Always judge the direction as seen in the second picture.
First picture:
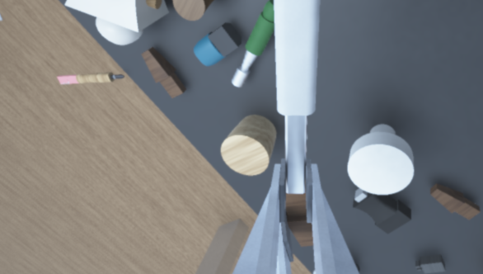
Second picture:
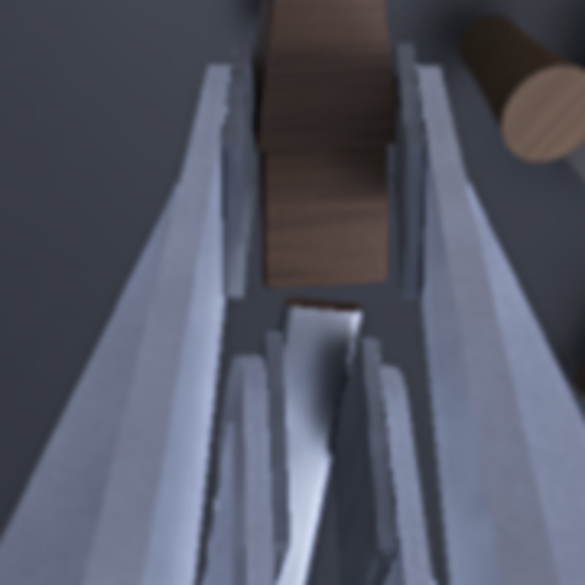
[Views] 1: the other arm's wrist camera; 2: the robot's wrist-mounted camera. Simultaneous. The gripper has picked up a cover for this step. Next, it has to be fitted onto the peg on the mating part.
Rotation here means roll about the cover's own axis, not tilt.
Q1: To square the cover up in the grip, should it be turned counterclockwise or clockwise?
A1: clockwise
